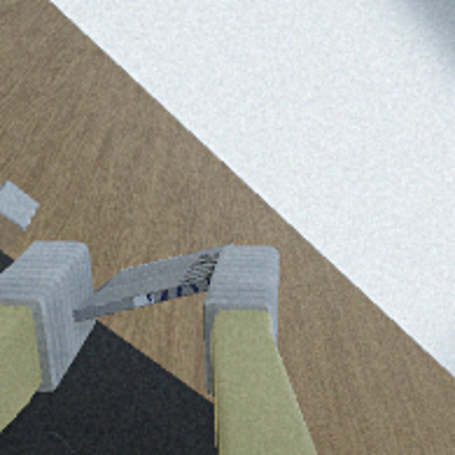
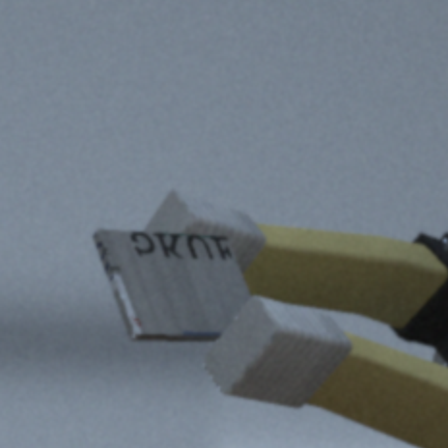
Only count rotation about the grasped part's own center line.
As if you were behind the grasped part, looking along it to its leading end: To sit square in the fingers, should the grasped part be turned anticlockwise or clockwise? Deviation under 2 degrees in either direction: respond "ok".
Clockwise

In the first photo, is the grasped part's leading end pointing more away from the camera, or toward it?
Away

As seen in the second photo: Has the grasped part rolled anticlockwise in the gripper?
No

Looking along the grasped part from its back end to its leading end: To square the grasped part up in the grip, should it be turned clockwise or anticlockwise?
Clockwise
